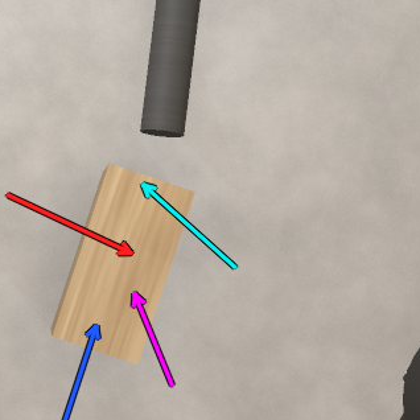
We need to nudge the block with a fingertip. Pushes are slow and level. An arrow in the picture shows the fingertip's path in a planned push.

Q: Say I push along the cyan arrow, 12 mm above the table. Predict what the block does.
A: It slides, and turns counterclockwise by about 35° (seen from above).
